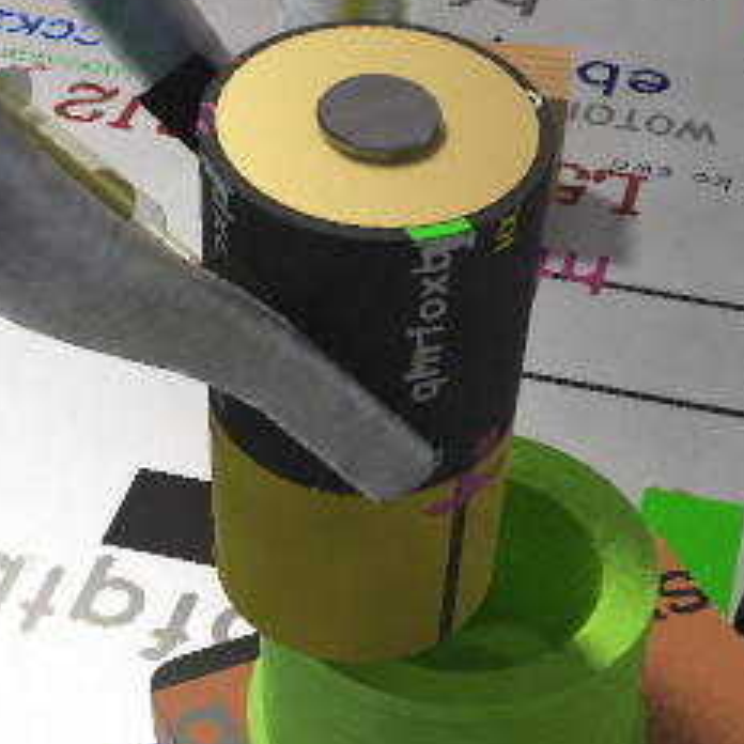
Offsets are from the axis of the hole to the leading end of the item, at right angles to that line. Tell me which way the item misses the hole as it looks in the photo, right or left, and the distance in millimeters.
Left, 12.6 millimeters

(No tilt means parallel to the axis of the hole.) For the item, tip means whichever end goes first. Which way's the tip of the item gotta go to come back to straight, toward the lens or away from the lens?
Toward

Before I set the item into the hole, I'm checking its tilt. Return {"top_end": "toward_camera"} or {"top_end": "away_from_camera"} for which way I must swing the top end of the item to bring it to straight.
{"top_end": "away_from_camera"}

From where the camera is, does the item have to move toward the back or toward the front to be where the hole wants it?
back

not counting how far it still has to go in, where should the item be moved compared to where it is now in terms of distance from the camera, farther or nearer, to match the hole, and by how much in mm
farther, 2.4 mm
